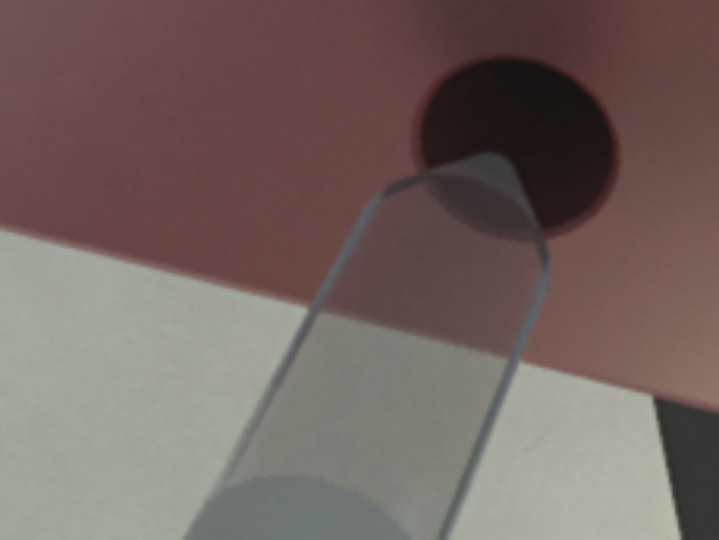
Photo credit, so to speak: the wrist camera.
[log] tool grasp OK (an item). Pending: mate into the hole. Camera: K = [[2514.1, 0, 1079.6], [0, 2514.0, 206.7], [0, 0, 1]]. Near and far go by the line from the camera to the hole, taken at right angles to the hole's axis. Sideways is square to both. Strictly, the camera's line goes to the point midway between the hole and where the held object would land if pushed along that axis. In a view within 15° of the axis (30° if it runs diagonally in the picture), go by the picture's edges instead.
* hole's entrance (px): (515,149)
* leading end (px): (491,173)
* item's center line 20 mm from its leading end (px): (419,329)
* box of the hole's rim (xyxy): [418, 61, 612, 234]
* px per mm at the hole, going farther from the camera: 12.6
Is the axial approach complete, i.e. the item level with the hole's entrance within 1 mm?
no
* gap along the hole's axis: 3.3 mm
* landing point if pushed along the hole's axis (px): (501,152)
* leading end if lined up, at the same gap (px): (506,170)
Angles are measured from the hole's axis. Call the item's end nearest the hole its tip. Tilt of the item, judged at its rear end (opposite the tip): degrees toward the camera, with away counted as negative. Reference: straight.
-3°
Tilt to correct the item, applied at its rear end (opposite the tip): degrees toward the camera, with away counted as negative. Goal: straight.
3°
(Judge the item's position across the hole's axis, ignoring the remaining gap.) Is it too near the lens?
No
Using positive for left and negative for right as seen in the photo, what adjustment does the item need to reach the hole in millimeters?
-0.8 mm
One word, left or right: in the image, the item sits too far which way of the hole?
left
